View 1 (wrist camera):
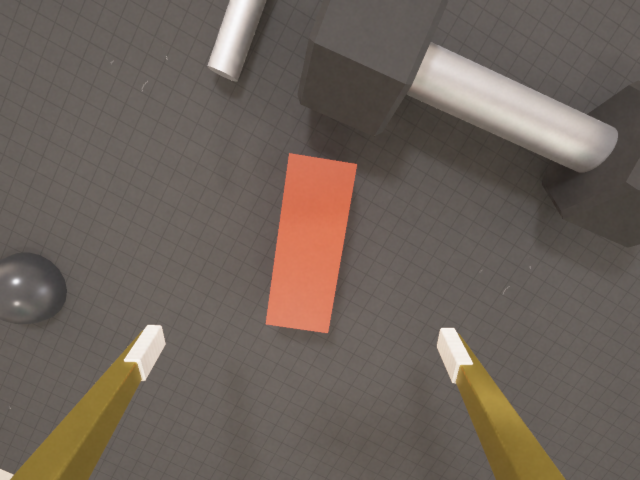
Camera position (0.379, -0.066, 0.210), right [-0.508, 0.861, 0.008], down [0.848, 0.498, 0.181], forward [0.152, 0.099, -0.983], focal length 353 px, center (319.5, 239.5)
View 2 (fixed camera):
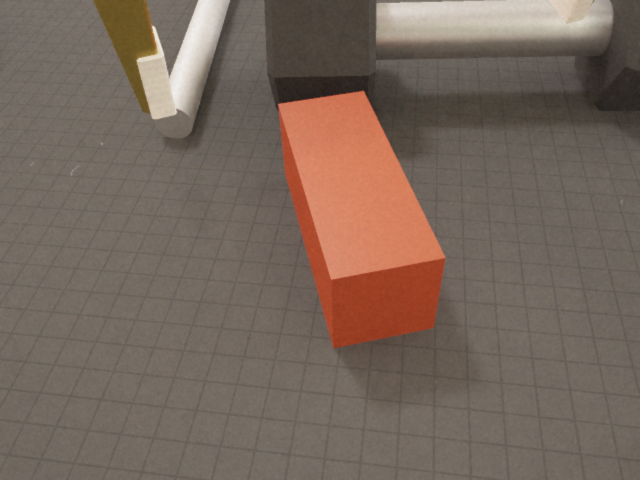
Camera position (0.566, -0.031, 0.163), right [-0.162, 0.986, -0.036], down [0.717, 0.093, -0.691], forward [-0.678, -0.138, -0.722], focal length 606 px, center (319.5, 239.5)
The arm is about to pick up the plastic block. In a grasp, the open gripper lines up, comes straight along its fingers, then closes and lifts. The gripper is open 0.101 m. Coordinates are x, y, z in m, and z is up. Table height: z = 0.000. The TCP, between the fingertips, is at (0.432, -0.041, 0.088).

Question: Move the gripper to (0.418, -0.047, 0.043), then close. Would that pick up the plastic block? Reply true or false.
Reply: false
